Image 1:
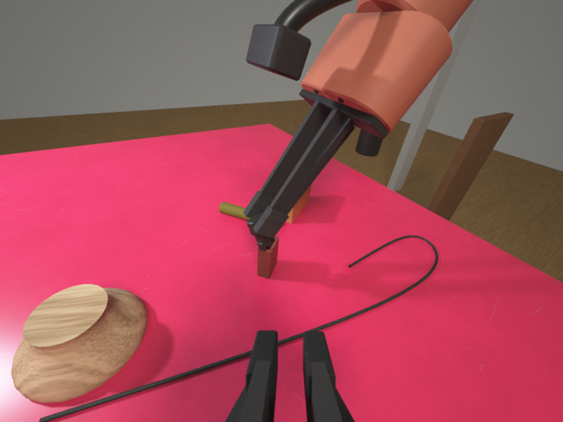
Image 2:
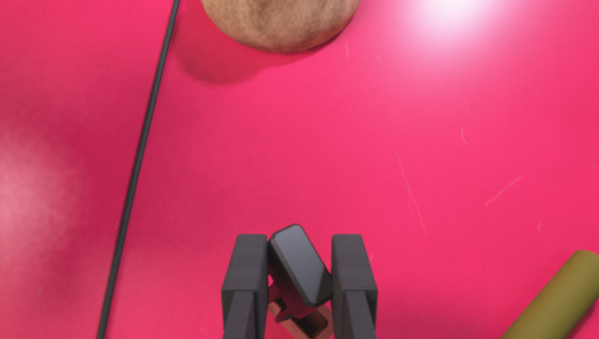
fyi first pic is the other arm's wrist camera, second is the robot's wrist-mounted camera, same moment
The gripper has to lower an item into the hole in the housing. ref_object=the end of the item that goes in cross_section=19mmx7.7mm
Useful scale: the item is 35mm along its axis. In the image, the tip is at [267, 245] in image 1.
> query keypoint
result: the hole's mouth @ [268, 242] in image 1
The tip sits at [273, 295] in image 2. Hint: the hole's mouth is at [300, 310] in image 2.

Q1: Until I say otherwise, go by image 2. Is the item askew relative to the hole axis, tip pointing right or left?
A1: Left

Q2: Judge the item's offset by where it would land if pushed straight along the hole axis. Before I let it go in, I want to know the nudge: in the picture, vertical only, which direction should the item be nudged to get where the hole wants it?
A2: Down

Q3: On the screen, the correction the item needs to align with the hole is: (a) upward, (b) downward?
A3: (b) downward

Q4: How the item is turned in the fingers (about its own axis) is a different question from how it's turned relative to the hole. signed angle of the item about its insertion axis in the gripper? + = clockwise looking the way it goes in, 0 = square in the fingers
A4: -31.6°

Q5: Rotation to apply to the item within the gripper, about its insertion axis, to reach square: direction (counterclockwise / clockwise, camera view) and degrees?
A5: clockwise, 31.6°

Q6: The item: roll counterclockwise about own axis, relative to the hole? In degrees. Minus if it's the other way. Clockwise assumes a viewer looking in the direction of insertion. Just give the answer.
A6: -15.6

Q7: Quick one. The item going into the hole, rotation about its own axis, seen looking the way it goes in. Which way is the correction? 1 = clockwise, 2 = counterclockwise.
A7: 2

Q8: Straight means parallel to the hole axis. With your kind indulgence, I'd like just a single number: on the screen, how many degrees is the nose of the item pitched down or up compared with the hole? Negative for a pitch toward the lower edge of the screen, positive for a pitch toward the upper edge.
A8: -14.3°

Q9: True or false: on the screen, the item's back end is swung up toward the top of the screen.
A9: True

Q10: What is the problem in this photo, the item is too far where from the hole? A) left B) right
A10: A

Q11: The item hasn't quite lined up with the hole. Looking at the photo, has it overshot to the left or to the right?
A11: It has overshot to the left.
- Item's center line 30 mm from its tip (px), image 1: [258, 220]
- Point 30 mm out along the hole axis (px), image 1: [270, 220]
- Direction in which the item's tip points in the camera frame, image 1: [0.28, 0.86, 0.43]
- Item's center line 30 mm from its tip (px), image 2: [299, 268]
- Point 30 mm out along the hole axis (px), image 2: [300, 315]
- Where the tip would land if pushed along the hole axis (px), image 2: [274, 294]
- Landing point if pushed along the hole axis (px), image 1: [267, 249]
